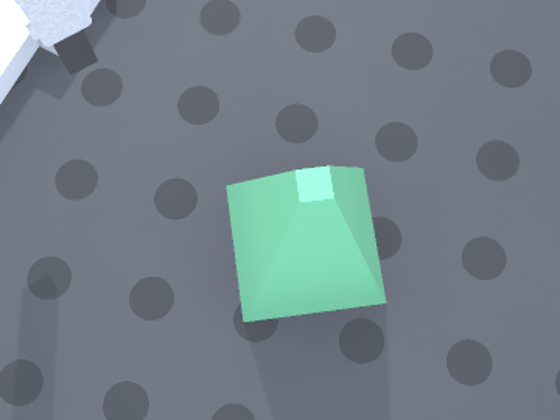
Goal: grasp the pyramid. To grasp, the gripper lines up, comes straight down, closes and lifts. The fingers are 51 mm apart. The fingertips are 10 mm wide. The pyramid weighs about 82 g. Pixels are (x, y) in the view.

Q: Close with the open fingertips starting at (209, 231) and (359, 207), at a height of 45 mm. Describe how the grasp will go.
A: It's held firmly, and lifts cleanly.
